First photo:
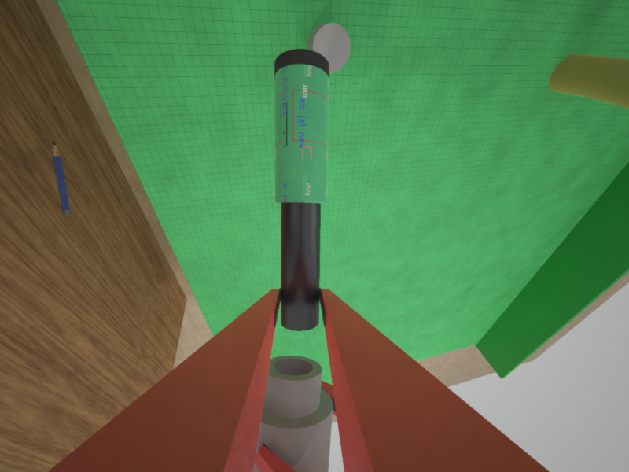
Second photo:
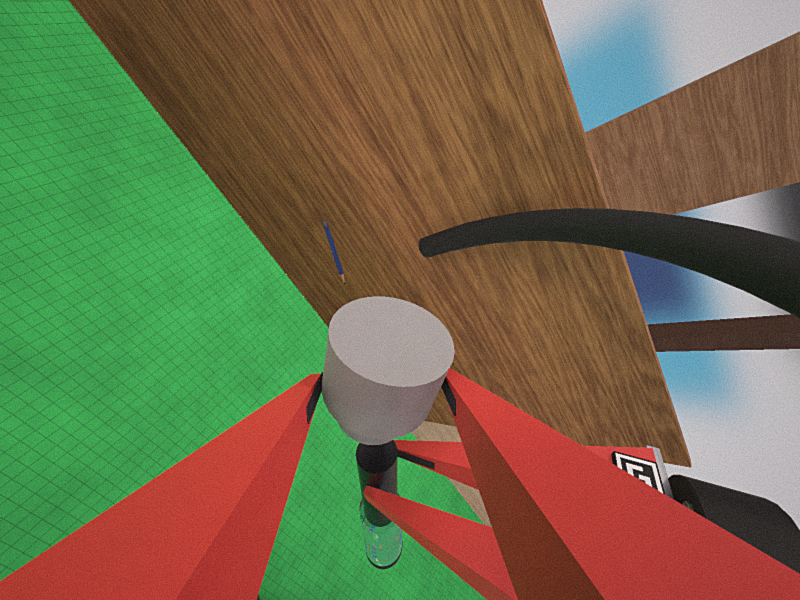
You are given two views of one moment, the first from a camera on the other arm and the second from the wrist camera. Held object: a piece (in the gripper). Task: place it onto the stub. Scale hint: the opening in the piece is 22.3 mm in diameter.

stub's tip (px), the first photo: (300, 321)
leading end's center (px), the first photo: (293, 366)
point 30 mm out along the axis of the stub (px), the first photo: (299, 374)
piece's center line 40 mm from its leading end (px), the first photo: (286, 444)
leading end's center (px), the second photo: (371, 410)
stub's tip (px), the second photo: (376, 452)
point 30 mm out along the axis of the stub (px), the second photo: (373, 415)
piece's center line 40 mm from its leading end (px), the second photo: (389, 349)
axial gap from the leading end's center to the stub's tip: 27 mm
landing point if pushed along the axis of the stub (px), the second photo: (374, 443)
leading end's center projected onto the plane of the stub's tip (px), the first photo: (293, 319)

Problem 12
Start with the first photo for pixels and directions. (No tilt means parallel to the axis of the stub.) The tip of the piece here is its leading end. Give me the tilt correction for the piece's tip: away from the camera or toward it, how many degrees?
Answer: Toward the camera, 12°

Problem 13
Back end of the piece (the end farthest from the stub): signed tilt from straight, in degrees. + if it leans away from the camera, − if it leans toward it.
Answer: -12°

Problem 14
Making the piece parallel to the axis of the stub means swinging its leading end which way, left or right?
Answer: left

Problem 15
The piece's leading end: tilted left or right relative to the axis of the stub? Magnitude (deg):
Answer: right, 5°

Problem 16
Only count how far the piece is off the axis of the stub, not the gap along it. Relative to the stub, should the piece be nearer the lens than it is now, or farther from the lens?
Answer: Nearer

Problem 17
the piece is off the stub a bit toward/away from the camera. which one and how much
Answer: away, 3 mm

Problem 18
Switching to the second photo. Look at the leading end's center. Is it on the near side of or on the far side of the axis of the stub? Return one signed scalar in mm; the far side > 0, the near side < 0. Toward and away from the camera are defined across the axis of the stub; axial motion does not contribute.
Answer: 5

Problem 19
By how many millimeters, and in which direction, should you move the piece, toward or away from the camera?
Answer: 5 mm toward the camera
